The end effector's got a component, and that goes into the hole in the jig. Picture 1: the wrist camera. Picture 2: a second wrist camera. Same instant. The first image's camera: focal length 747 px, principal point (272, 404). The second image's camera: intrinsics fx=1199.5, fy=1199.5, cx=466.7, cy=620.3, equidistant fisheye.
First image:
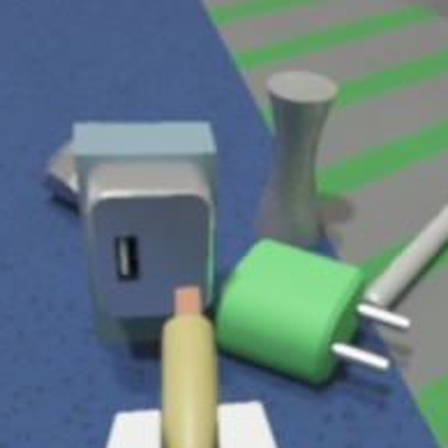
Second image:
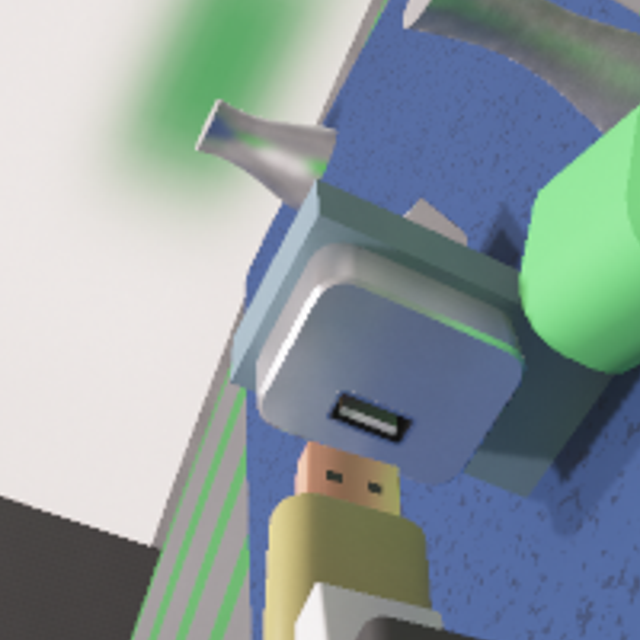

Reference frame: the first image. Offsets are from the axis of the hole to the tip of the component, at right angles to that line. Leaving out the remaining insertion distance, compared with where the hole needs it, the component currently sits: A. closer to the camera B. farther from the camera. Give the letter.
A
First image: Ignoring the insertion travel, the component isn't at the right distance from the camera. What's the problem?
It's too close to the camera.
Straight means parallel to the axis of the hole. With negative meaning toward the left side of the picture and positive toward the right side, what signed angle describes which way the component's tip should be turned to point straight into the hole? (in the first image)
-5°
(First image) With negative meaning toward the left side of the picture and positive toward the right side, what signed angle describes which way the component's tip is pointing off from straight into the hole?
+5°
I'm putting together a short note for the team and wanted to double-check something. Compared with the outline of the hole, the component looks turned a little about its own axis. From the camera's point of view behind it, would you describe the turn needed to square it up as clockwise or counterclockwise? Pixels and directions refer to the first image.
Clockwise
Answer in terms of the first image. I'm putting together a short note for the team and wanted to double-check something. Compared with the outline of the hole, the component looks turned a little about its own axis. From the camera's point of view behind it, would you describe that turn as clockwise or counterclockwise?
Counterclockwise
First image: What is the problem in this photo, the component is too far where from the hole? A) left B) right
B
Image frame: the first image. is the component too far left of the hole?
no
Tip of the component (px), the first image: (190, 311)
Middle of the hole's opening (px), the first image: (127, 259)
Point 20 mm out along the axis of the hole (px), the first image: (132, 312)
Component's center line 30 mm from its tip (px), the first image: (193, 422)
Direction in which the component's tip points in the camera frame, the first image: [-0.09, -0.72, 0.69]
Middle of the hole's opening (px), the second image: (371, 418)
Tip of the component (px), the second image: (347, 466)
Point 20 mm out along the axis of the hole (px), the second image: (380, 494)
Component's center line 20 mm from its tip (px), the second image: (349, 579)
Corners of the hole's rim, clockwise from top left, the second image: (342, 392), (413, 420), (399, 444), (328, 416)
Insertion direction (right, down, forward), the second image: [-0.13, -0.67, 0.73]
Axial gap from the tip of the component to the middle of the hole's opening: 34.7 mm
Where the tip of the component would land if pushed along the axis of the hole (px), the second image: (337, 333)
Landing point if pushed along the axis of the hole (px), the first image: (174, 215)
